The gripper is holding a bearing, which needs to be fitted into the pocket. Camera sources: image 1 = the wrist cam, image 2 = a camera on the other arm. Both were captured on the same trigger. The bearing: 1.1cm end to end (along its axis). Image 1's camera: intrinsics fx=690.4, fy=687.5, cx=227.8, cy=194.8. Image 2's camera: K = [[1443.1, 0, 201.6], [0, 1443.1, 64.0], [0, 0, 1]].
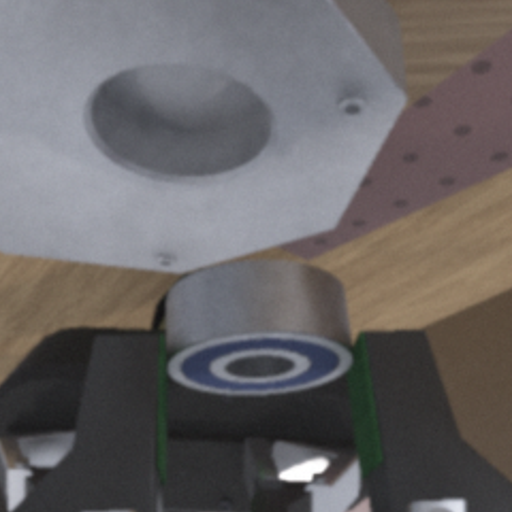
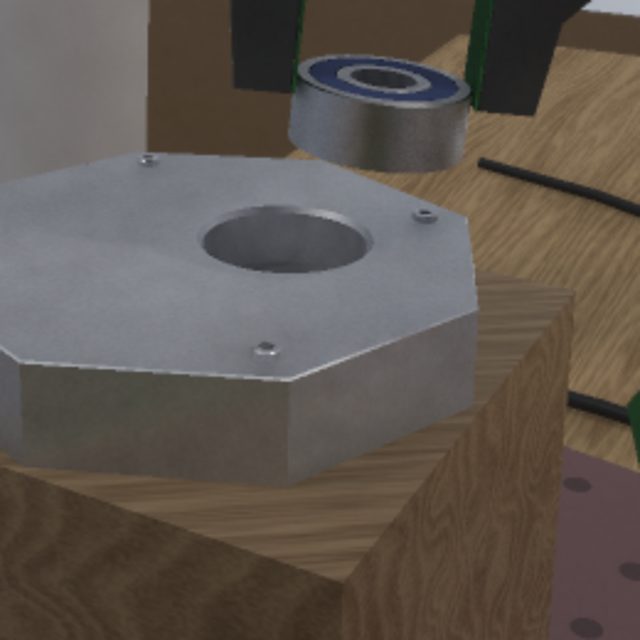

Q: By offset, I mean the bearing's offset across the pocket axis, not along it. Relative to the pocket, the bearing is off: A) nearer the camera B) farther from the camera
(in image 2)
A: A
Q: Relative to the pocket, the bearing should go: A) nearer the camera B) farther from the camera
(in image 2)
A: B
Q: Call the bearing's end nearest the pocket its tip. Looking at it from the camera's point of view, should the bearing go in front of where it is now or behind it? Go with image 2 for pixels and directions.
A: behind
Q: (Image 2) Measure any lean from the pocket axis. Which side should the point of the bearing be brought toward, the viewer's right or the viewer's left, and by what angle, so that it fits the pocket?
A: The viewer's right, 5.1°
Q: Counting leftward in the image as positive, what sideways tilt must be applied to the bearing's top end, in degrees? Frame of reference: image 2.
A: 5.1°
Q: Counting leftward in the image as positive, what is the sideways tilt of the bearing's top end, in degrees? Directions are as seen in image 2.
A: -5.1°
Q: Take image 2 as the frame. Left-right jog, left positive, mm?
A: 14.2 mm
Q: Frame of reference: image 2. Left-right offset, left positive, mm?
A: -14.2 mm
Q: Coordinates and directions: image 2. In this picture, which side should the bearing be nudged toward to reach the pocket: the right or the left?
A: It should be nudged toward the left.
